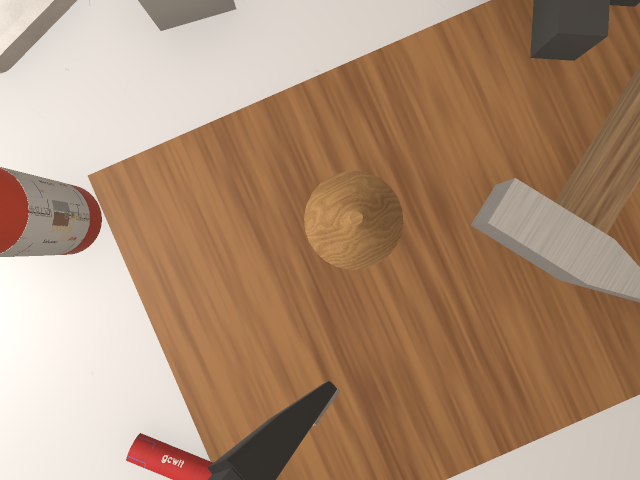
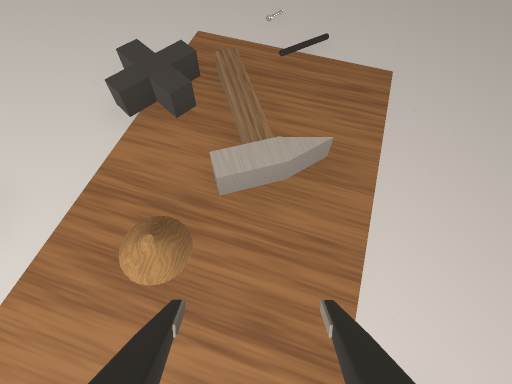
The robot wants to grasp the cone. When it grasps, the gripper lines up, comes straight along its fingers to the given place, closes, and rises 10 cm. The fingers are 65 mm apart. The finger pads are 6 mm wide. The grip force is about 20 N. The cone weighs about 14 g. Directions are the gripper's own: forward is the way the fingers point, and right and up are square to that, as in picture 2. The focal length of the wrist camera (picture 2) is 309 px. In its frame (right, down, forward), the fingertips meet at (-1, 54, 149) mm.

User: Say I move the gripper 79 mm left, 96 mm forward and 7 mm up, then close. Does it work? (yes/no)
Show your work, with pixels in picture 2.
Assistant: Open fingertips: (109, 221) and (193, 222)
Their height above the table: 26 mm
Way in: clear.
Between the pads: nothing. They close 6 mm to the side of it.
Answer: no

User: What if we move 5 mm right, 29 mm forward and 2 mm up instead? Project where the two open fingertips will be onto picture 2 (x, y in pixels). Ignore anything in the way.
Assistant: (205, 271) and (319, 271)

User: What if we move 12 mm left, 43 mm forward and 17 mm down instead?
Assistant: (183, 286) and (286, 287)
